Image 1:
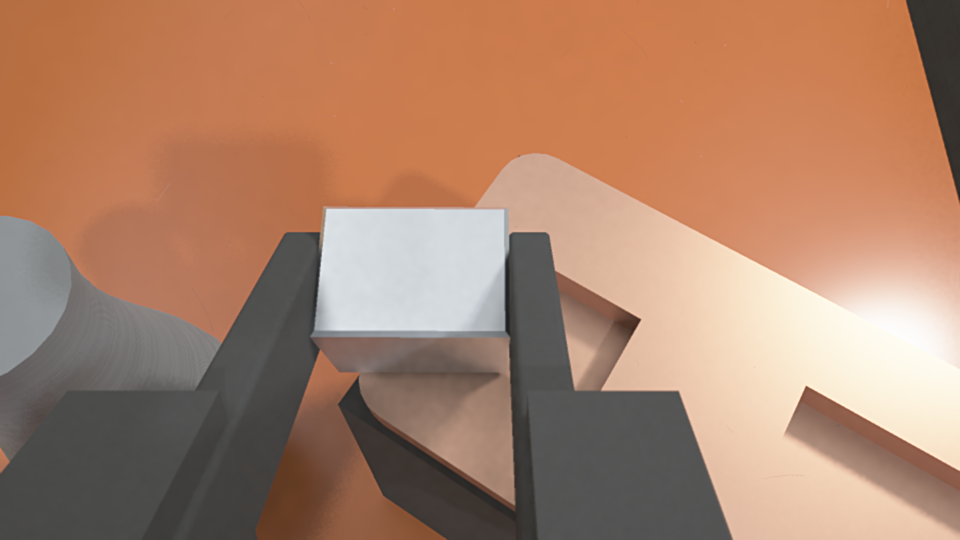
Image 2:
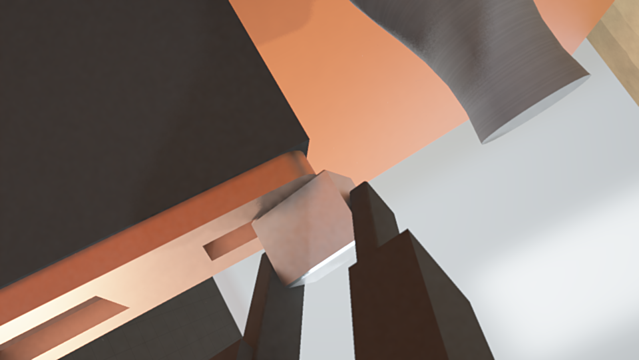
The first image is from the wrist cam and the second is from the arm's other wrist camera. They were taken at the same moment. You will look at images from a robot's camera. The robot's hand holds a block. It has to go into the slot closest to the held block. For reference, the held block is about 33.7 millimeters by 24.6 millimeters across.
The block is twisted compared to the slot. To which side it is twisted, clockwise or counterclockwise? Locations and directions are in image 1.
Counterclockwise

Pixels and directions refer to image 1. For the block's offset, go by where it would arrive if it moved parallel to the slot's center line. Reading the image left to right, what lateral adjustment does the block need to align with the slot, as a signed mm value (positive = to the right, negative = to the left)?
+24 mm

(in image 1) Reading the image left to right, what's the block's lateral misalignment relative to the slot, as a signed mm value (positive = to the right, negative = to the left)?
-24 mm

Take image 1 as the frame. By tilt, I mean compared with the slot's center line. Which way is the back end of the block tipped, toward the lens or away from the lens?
Toward the lens

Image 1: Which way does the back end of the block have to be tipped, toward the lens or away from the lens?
Away from the lens

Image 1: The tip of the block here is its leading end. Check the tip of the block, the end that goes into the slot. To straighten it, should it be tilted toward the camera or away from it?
Toward the camera

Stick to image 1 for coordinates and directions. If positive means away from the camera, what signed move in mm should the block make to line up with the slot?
-2 mm
